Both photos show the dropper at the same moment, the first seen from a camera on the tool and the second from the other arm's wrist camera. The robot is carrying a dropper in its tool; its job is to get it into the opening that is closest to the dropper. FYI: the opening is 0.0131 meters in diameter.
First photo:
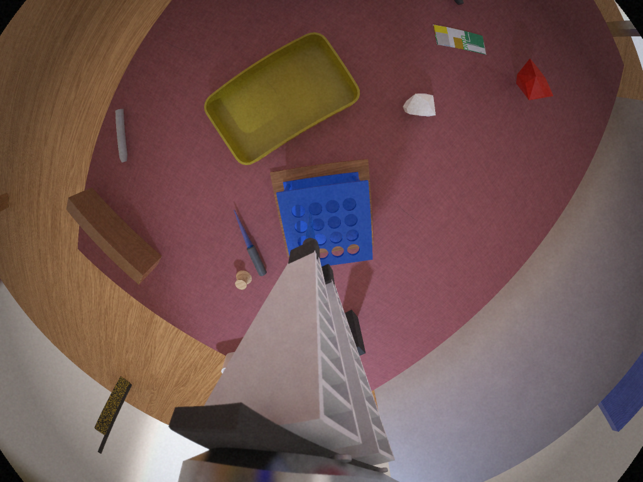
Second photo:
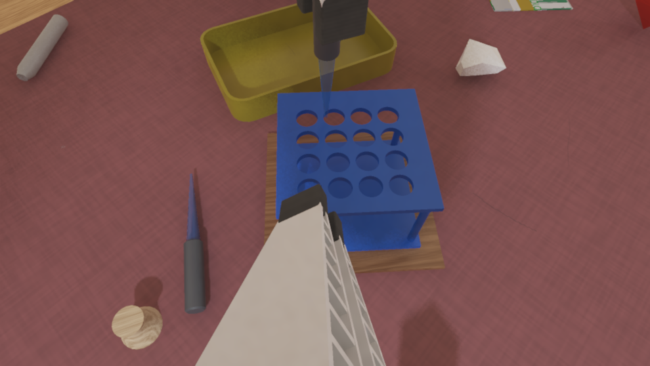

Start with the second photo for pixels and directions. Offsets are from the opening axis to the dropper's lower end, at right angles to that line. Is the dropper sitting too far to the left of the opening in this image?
Yes

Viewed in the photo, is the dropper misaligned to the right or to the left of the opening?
Left

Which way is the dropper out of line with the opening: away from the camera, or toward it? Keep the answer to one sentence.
It is out of line toward the camera.

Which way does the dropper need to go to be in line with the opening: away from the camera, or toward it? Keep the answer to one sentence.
It needs to go away from the camera.

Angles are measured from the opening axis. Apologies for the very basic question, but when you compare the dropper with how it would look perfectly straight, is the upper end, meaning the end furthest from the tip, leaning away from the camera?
No

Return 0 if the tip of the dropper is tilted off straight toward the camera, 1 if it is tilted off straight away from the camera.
1
